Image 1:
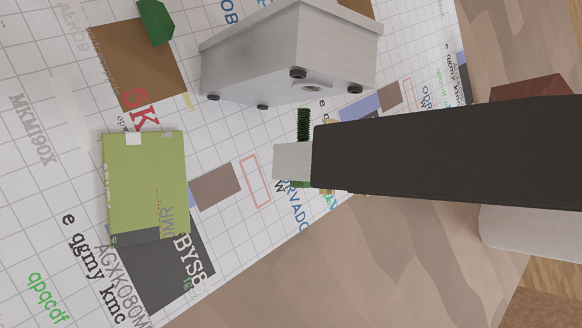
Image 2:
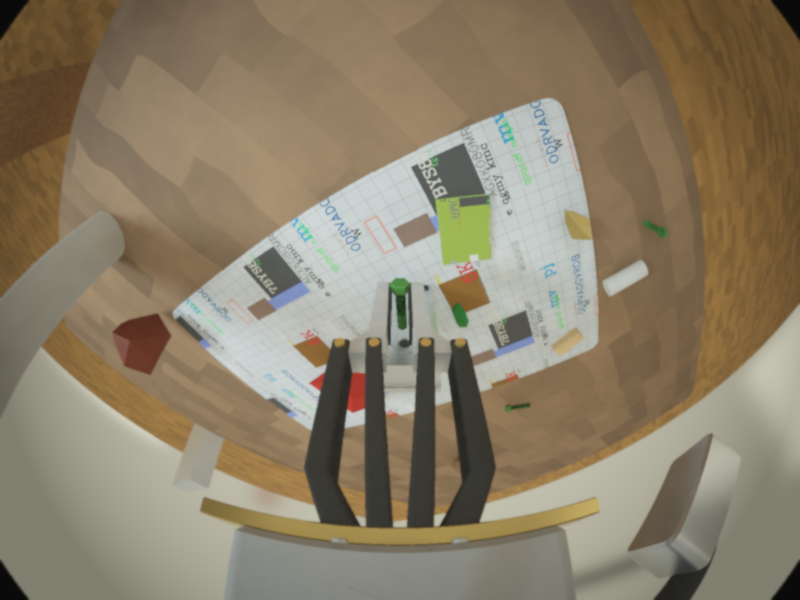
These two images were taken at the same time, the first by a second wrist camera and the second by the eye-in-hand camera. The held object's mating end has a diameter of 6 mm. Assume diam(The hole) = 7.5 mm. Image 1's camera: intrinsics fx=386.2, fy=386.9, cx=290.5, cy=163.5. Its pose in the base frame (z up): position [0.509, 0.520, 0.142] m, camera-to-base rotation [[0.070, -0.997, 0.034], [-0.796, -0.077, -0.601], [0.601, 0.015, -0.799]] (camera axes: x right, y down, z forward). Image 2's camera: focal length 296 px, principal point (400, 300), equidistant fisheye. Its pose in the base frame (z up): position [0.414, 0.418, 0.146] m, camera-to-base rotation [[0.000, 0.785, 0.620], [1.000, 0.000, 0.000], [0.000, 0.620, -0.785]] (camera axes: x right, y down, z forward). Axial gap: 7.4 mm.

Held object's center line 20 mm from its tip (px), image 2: (400, 301)
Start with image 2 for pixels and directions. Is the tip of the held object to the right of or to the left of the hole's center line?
Left
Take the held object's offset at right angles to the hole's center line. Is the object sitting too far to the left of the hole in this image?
Yes
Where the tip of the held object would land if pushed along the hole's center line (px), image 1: (305, 91)
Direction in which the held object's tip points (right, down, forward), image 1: [0.03, -1.00, 0.00]
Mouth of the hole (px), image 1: (311, 88)
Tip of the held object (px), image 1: (304, 108)
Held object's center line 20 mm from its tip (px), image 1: (302, 156)
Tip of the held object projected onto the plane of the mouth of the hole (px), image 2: (402, 335)
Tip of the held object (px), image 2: (402, 326)
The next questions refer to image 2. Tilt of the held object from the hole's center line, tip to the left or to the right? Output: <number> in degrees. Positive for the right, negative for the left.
3
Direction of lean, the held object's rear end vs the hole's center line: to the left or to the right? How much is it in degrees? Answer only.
3° left
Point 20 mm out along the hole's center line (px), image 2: (405, 317)
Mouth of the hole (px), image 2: (404, 342)
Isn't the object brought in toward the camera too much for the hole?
No
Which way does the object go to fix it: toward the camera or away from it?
Toward the camera, 5.9 mm.
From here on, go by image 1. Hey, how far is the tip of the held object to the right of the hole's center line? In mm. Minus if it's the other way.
-2.6
